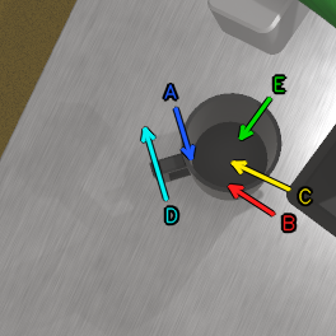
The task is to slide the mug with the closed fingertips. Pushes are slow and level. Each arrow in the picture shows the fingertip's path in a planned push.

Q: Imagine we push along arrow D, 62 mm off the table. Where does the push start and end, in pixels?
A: From (166, 198) to (145, 129)

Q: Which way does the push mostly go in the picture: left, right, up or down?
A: up

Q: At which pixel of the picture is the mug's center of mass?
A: (223, 155)

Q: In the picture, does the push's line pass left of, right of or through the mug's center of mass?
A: Left of it

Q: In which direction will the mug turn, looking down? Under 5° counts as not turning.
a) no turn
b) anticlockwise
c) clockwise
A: c
